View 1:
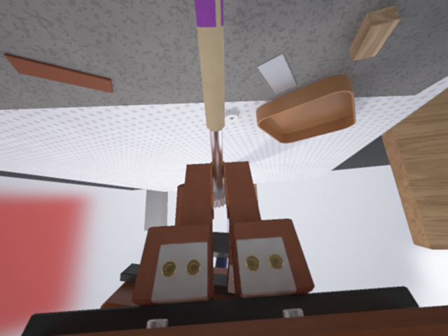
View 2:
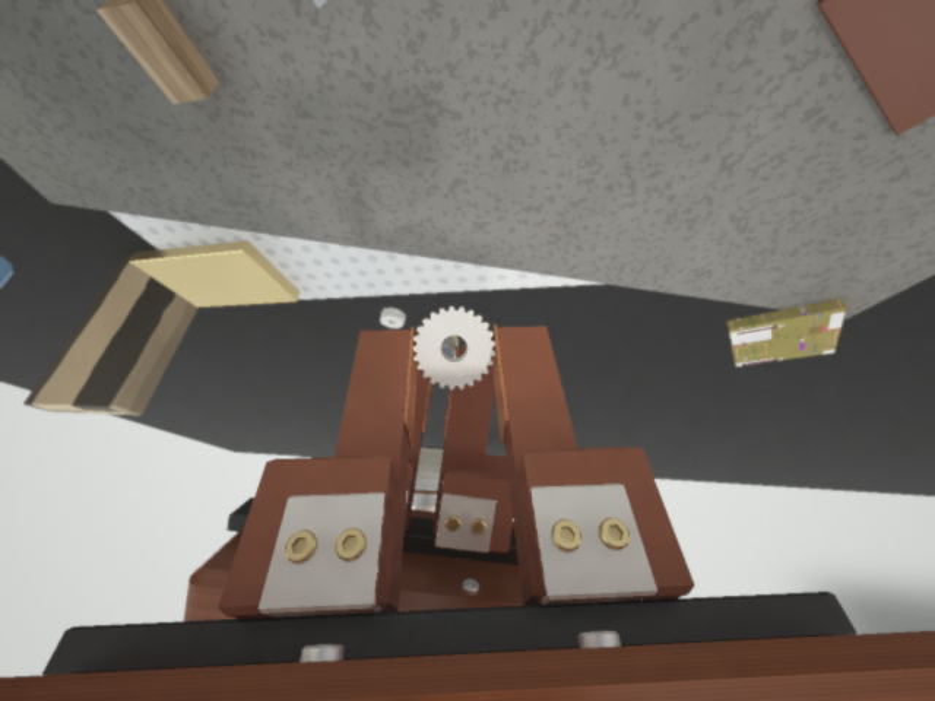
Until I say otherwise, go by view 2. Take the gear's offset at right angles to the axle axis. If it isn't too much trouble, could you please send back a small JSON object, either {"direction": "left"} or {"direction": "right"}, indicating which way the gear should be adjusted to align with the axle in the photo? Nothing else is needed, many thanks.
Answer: {"direction": "left"}
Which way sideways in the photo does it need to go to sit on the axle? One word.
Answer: left
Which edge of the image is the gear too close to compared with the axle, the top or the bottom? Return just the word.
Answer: top
